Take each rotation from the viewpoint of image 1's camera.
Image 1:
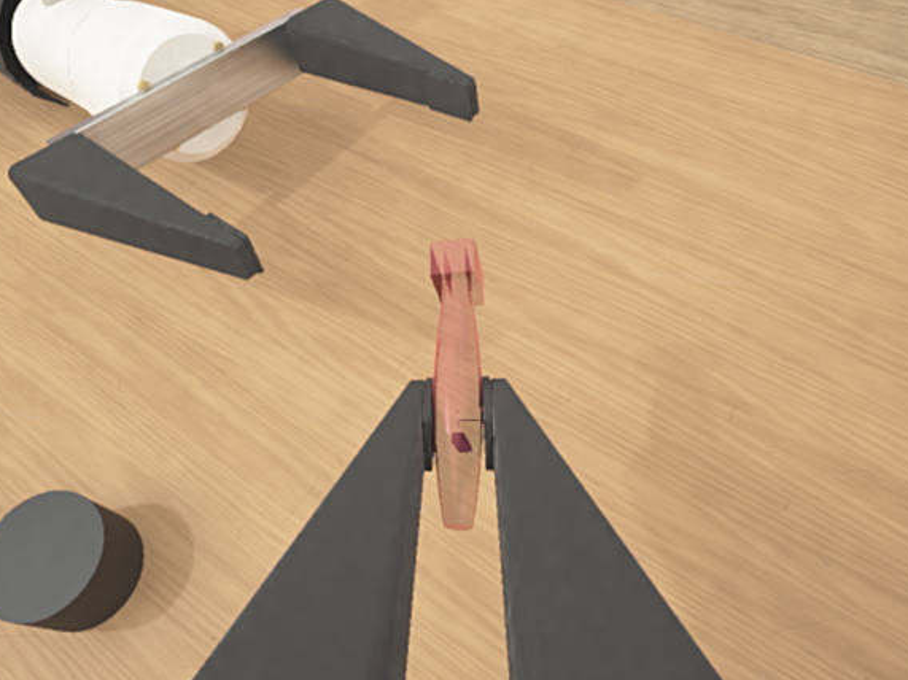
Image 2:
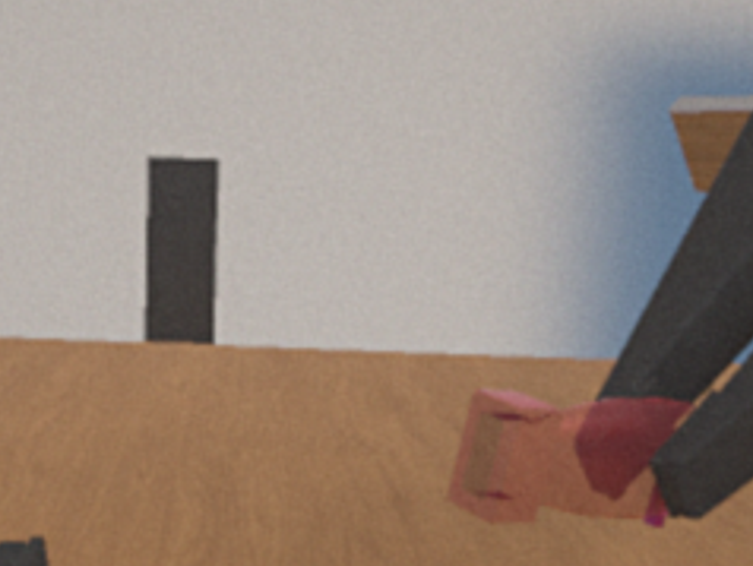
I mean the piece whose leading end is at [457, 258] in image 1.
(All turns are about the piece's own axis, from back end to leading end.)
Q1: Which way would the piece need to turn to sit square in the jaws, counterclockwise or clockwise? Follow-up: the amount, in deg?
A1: Clockwise, 7 degrees
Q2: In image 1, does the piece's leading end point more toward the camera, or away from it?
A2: Away
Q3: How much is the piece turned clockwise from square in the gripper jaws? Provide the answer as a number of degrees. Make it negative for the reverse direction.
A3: -7
